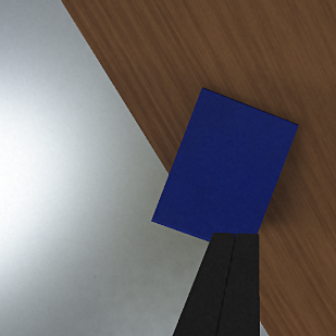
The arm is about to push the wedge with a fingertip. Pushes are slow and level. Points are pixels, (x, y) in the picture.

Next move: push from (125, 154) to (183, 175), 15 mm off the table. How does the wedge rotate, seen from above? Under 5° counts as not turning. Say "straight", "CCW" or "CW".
straight
